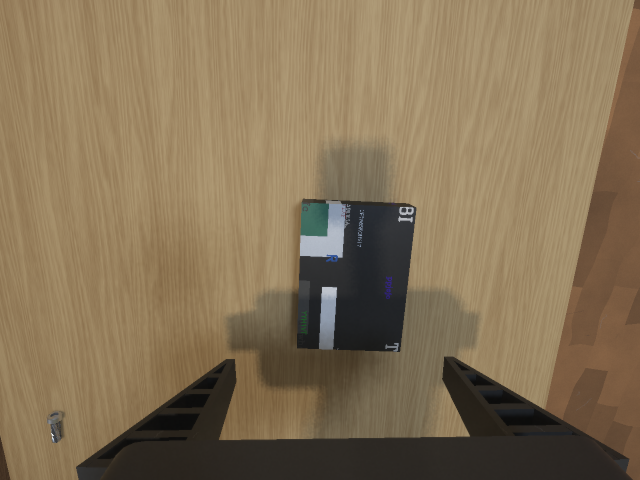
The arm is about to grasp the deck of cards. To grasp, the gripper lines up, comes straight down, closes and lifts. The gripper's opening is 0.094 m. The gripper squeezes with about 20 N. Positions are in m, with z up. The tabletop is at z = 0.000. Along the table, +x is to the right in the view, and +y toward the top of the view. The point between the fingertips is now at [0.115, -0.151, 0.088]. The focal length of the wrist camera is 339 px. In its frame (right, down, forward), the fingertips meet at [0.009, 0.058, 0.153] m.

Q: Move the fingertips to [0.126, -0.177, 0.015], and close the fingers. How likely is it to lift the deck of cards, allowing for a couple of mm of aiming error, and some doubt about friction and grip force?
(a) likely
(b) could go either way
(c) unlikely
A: a

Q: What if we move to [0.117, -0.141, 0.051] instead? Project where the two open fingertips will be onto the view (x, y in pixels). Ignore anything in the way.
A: [253, 314] and [423, 312]

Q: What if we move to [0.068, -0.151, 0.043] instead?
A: [171, 323] and [333, 322]

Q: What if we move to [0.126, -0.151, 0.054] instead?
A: [269, 333] and [440, 331]

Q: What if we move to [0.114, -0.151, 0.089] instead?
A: [232, 372] and [441, 370]
